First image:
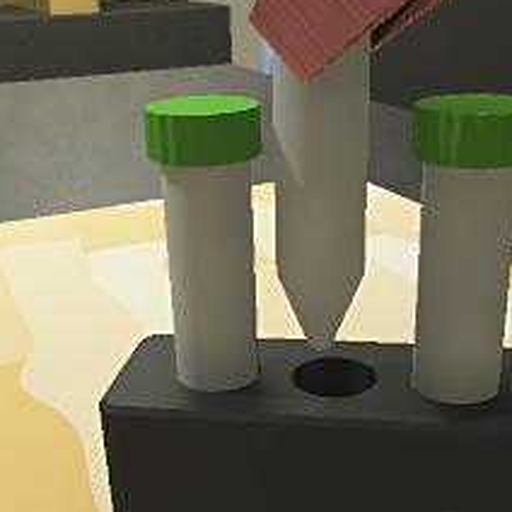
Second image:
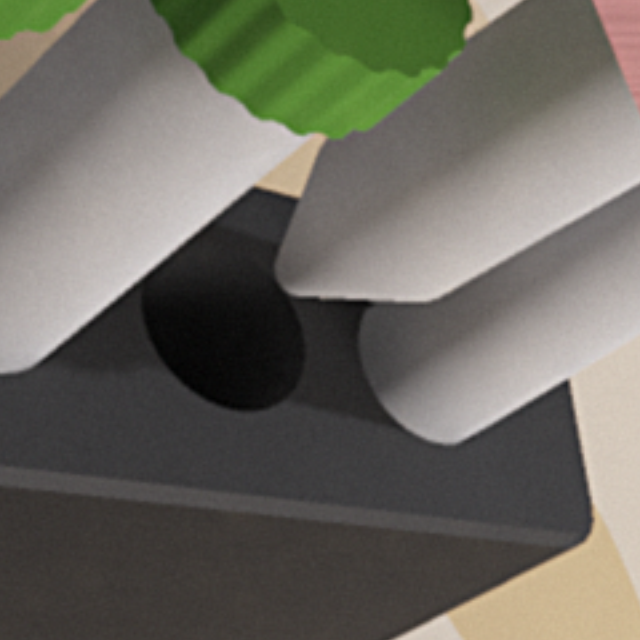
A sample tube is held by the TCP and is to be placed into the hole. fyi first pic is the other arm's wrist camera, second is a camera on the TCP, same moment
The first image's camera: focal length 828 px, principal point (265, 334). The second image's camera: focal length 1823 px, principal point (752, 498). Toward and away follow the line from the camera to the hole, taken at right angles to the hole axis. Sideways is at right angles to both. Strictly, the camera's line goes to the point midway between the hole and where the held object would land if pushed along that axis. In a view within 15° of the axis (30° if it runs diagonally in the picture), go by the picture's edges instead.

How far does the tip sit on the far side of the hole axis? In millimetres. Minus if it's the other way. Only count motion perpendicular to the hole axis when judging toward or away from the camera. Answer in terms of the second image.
3.6

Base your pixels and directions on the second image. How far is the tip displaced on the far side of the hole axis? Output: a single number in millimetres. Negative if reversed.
3.6

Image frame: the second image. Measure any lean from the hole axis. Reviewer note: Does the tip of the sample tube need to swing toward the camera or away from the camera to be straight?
The tip needs to swing 2° toward the camera.

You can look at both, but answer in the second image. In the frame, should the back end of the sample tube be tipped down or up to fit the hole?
up

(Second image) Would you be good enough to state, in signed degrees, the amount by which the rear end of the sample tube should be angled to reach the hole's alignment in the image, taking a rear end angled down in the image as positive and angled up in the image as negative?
-3°

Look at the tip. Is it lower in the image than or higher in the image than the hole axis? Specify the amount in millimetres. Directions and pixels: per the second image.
higher, 0.1 mm

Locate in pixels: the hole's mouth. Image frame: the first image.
(334, 376)

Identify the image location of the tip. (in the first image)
(320, 345)

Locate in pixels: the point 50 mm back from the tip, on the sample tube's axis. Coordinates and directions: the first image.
(320, 93)

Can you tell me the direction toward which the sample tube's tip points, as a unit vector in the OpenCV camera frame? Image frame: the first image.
[0.02, 0.93, 0.36]

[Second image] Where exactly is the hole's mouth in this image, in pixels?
(226, 326)

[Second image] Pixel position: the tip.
(294, 274)

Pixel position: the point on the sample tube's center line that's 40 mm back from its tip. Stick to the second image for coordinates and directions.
(567, 100)

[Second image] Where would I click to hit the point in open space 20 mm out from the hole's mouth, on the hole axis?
(344, 237)

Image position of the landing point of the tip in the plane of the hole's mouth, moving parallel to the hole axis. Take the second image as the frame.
(247, 309)

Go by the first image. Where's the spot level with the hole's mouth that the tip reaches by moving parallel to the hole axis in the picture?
(320, 381)
